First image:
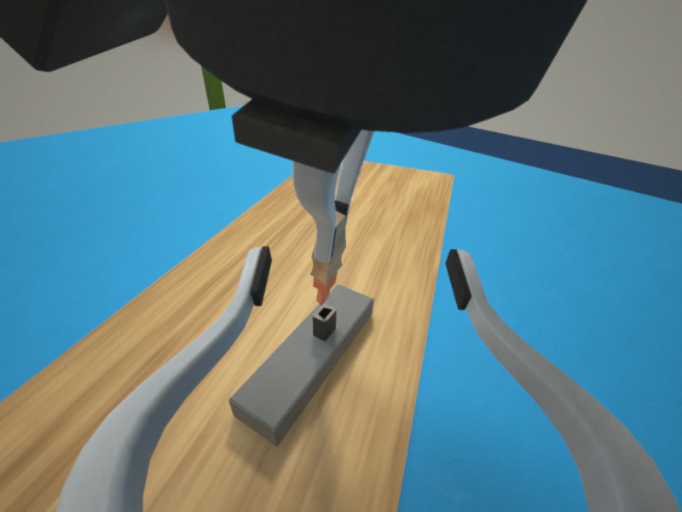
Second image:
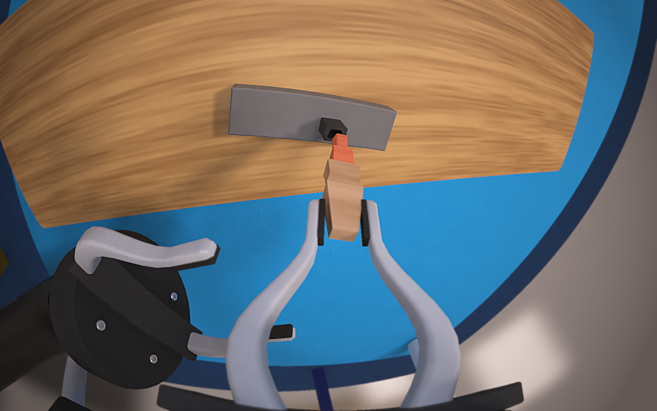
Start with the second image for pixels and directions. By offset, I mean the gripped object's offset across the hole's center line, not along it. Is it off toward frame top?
Yes

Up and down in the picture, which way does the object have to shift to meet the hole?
Down

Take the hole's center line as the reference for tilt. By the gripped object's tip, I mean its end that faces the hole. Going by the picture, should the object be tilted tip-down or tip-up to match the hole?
tip-down

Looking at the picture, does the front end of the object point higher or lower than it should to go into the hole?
higher

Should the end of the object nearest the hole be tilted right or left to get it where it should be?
left

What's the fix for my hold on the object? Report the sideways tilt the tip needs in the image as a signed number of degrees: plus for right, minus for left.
-13°

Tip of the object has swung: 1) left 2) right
2
